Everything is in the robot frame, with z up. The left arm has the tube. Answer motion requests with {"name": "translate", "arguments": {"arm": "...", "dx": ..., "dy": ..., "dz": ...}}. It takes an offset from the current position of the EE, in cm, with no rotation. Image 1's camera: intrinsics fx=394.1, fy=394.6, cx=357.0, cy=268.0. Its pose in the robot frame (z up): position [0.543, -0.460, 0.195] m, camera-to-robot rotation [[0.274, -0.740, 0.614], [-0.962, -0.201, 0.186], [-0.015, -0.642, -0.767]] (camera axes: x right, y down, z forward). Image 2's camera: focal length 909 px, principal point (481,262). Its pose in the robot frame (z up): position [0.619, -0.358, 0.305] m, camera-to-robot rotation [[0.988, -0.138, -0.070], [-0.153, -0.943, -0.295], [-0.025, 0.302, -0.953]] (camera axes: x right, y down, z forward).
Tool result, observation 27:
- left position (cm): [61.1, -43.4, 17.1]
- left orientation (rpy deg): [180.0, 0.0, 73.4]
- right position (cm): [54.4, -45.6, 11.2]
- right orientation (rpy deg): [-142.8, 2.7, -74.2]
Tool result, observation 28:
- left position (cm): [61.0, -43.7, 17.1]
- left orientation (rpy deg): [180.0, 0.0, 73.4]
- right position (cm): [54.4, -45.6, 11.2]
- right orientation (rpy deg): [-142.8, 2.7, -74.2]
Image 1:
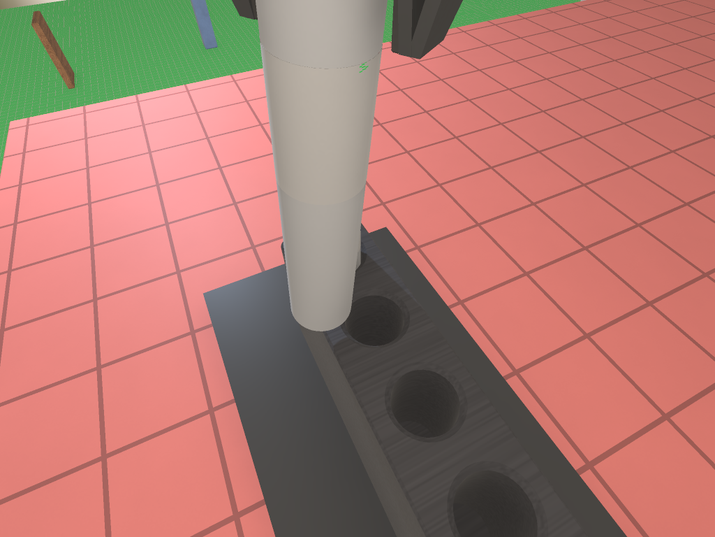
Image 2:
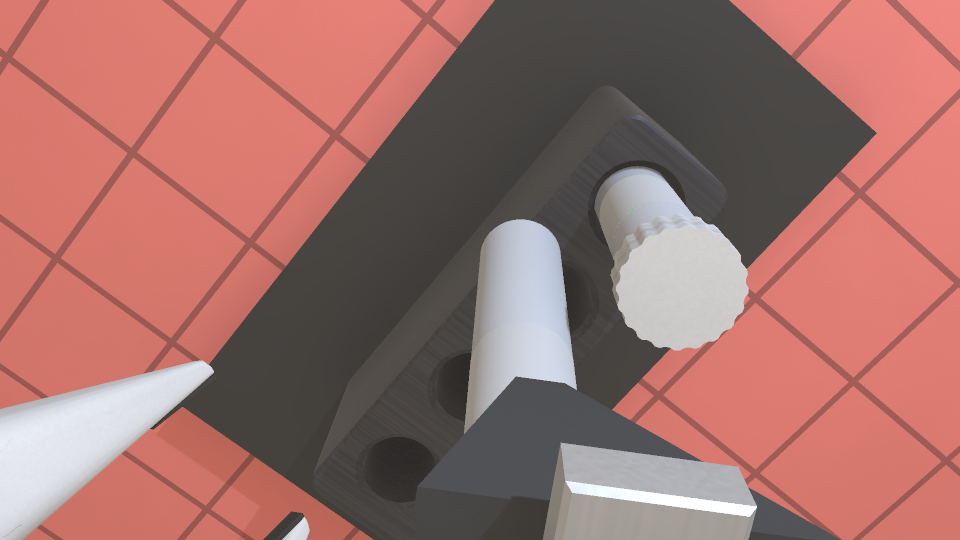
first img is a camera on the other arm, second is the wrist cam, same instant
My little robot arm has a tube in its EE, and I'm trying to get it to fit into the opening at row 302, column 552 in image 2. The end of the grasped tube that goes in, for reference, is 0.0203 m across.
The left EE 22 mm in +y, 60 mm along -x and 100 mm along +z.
{"name": "translate", "arguments": {"arm": "left", "dx": -6.0, "dy": 2.2, "dz": 10.0}}

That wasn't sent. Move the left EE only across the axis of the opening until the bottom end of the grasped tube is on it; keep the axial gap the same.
{"name": "translate", "arguments": {"arm": "left", "dx": 0.6, "dy": -1.7, "dz": 0.0}}

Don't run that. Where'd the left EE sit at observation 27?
[61.1, -43.4, 17.1]

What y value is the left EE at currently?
-43.7 cm
